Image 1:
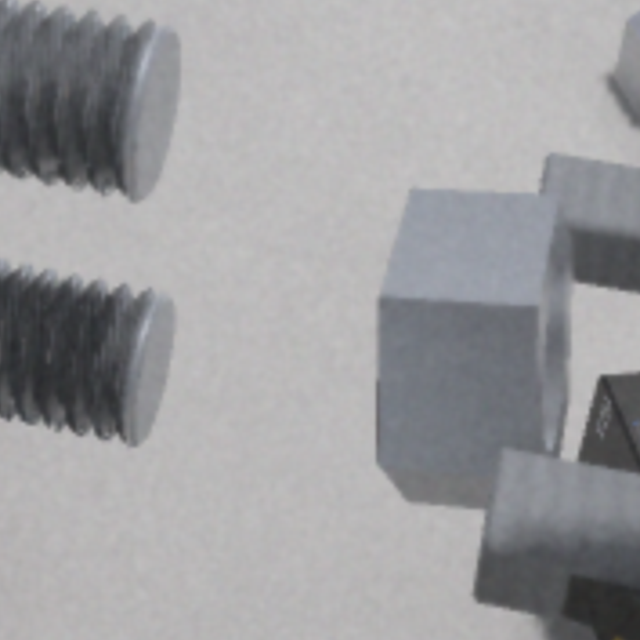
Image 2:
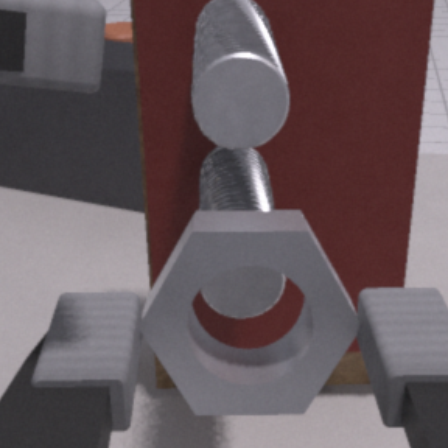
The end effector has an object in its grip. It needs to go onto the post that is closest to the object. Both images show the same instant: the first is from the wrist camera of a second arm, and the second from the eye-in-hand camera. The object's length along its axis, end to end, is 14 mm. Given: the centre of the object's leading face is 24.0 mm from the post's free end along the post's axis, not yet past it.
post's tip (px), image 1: (155, 370)
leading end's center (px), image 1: (406, 347)
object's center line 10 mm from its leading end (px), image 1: (515, 355)
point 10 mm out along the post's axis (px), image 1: (254, 391)
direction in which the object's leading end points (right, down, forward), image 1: [-0.96, -0.04, 0.29]
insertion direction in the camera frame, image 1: [-0.97, -0.18, 0.15]
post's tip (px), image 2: (242, 281)
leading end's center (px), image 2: (247, 296)
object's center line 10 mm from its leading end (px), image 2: (249, 318)
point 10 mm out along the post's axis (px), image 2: (244, 309)
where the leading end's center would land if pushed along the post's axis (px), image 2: (241, 229)
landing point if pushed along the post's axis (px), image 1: (156, 296)
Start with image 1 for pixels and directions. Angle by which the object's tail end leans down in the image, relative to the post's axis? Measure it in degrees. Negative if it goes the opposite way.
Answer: -7
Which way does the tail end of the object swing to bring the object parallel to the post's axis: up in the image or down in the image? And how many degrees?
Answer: down, 7°
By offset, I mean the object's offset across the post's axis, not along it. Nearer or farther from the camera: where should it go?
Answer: farther
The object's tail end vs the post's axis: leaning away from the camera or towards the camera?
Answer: towards
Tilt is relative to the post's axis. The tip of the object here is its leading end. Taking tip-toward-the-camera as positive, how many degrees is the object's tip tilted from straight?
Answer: -9 degrees
